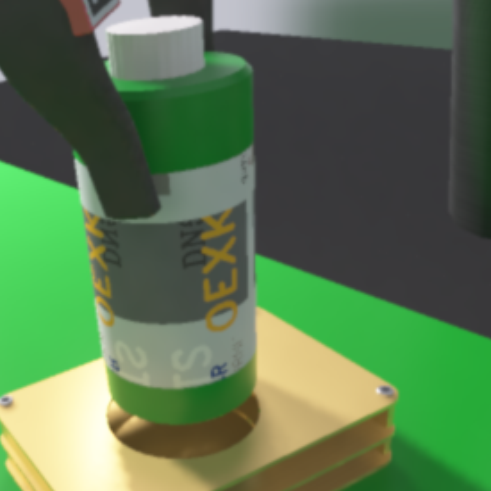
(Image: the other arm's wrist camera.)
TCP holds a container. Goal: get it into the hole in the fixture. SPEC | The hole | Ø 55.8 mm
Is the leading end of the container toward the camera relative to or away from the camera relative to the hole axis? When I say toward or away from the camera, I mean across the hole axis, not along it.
Away
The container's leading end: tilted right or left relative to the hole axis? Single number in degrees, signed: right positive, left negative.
+1
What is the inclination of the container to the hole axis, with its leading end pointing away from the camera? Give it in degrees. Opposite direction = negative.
0
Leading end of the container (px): (182, 382)
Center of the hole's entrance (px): (182, 408)
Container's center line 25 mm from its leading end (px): (177, 323)
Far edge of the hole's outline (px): (179, 367)
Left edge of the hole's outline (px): (105, 413)
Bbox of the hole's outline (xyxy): [106, 366, 260, 459]
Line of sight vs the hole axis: 54 degrees
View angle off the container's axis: 56 degrees
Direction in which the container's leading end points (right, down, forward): [0.09, 0.85, 0.52]
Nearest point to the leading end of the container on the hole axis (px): (181, 395)
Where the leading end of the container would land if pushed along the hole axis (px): (182, 395)
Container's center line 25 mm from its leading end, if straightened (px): (178, 323)
